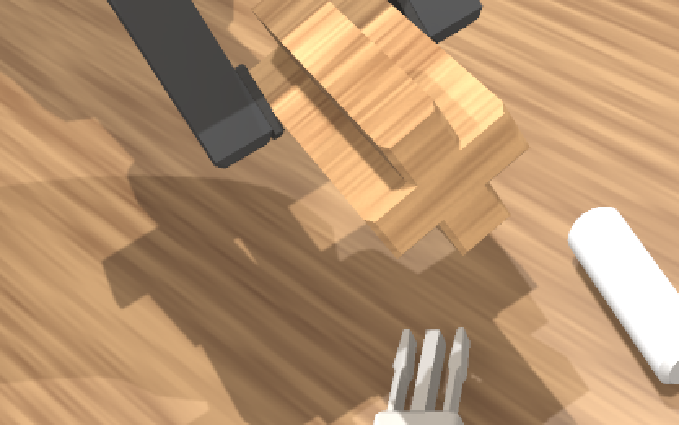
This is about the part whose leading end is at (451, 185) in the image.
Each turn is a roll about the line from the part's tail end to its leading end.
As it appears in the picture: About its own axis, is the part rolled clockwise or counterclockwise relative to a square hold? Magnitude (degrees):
11° counterclockwise
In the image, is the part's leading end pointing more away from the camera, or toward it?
toward
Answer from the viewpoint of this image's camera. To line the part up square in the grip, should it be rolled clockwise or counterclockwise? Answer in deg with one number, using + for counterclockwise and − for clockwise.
-11
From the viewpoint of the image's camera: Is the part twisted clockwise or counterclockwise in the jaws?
counterclockwise
